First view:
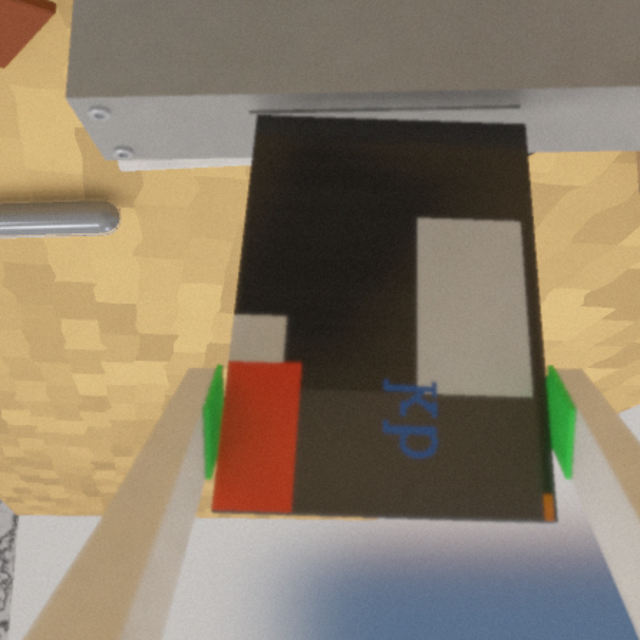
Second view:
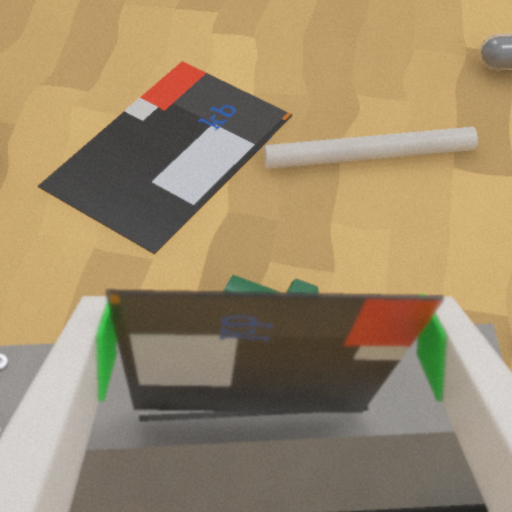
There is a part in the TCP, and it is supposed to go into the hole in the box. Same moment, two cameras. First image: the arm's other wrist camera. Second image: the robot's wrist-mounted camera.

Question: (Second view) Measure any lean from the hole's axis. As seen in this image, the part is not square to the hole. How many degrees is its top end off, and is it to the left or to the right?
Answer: 3 degrees, to the right
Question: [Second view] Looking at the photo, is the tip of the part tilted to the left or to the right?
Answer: To the left.
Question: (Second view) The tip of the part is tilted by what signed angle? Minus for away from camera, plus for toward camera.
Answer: -18°
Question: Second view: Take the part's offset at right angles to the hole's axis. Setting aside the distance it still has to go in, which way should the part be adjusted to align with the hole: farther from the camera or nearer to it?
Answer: Farther
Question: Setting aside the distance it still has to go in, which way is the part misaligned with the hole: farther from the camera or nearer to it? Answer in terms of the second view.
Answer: Nearer
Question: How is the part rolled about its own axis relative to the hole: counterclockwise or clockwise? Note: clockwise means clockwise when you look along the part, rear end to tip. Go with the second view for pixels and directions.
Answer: Clockwise
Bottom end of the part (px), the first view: (391, 119)
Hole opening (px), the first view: (384, 109)
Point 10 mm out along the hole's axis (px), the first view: (384, 154)
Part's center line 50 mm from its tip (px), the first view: (387, 326)
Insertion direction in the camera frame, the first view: [0.00, -0.96, 0.29]
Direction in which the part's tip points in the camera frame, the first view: [0.03, -0.82, 0.58]
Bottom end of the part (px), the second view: (248, 409)
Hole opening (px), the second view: (254, 412)
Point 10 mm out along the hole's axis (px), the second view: (255, 390)
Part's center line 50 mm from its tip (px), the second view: (261, 354)
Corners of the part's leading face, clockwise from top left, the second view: (139, 406), (356, 409), (356, 413), (139, 410)
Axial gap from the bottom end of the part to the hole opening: 2.7 mm
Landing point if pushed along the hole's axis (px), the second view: (248, 415)
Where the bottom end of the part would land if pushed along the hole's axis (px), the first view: (391, 107)
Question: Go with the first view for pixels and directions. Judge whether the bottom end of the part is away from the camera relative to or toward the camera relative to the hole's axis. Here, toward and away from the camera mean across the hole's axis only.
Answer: Toward
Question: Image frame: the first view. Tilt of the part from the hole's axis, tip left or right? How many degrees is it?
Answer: Right, 1°
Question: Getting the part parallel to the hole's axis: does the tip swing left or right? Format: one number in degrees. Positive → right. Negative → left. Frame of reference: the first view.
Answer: -1
